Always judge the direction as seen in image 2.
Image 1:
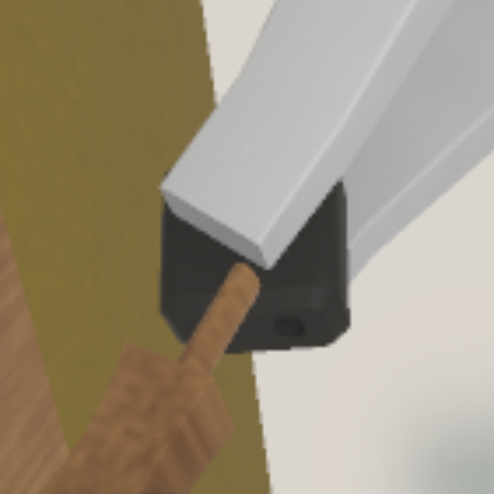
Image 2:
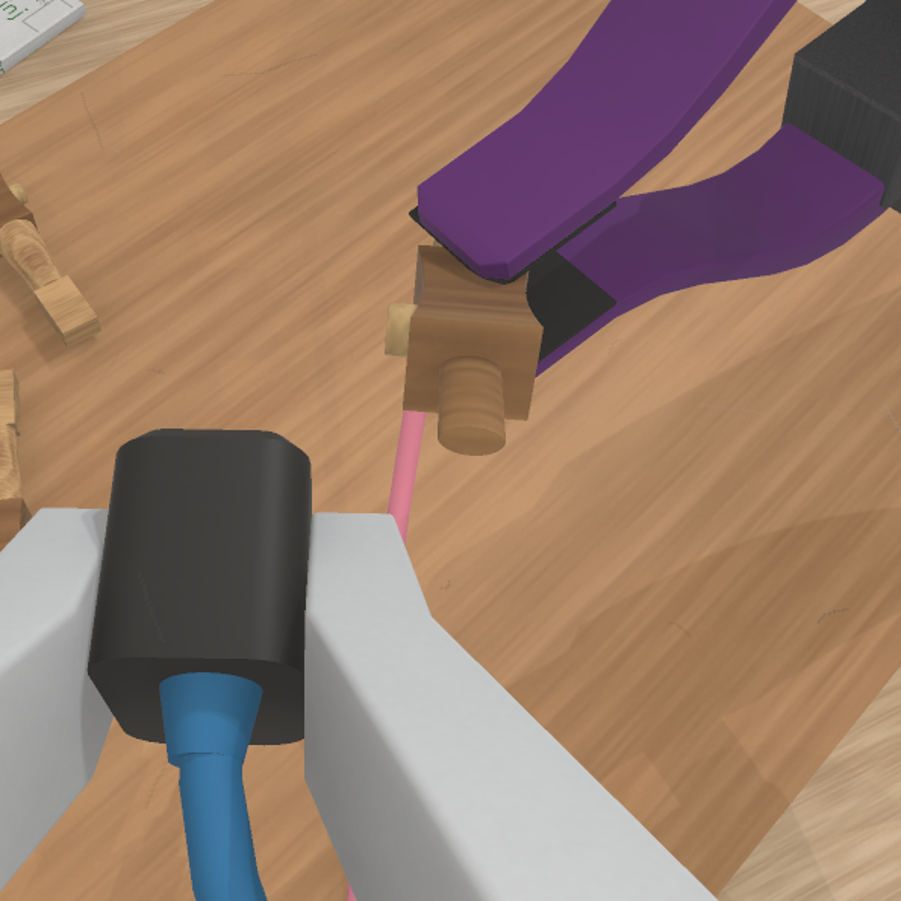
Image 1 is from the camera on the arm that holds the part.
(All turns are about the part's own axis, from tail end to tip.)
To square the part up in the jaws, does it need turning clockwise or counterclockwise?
counterclockwise
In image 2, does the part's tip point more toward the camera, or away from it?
toward
